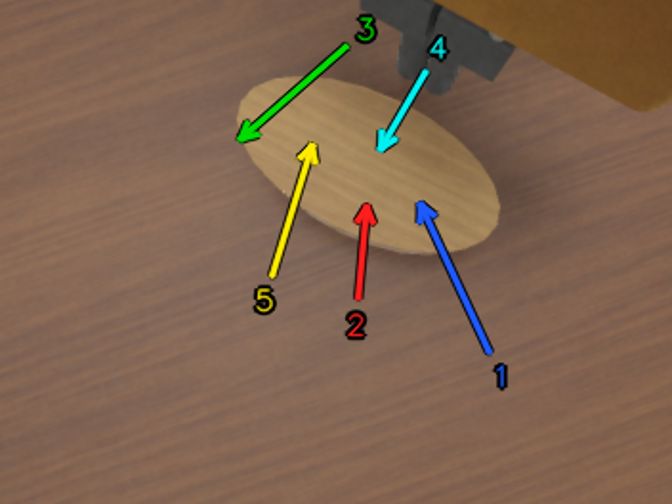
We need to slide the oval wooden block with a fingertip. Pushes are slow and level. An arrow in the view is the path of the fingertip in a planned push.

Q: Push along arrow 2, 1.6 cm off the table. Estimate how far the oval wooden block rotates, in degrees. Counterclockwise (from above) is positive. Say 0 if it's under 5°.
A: 0
